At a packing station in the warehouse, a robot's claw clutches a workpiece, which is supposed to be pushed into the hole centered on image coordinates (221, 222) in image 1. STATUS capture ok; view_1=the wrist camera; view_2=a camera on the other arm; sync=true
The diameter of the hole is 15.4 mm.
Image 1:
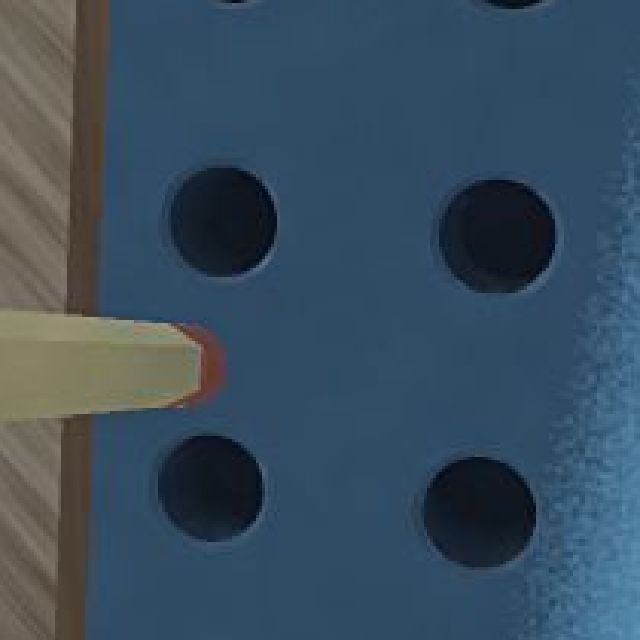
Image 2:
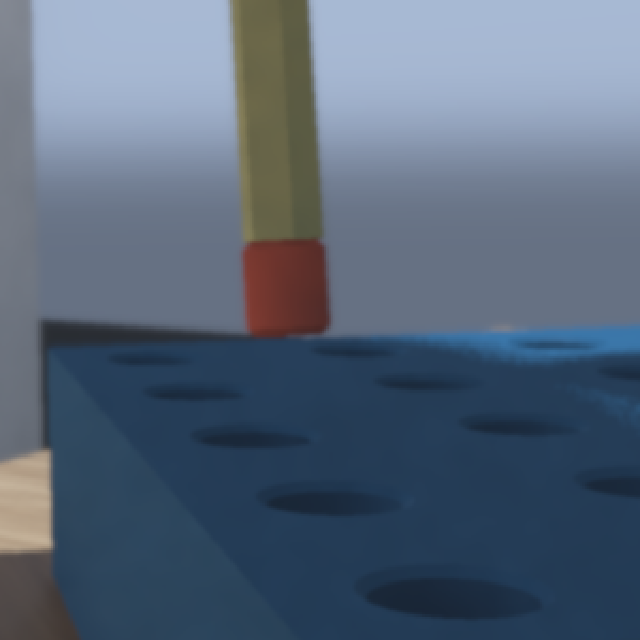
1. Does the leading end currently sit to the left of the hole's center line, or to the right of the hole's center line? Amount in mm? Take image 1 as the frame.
0 mm
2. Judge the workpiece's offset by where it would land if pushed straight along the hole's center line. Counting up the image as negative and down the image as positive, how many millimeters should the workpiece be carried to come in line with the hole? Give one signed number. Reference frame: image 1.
-18 mm
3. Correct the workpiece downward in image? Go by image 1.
No
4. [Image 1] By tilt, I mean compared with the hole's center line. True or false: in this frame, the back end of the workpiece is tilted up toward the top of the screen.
True
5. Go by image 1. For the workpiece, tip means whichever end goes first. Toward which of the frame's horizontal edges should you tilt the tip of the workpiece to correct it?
Toward the top edge
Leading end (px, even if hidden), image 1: (189,365)
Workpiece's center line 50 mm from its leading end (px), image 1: (67,365)
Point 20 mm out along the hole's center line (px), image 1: (184,227)
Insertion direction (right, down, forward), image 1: [0.25, -0.11, 0.96]
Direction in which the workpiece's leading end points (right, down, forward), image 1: [0.25, 0.00, 0.97]
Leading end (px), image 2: (289,335)
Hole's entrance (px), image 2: (254,435)
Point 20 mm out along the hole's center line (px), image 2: (251,286)
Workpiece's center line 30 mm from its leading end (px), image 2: (274,94)
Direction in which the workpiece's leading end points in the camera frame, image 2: [0.04, 0.99, -0.12]
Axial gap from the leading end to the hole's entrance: 16 mm
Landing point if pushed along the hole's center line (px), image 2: (291,462)
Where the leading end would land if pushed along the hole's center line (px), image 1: (217,353)
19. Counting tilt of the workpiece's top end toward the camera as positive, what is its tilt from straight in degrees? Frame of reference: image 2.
-6.1°
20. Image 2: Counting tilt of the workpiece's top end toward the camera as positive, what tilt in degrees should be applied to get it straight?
6.1°
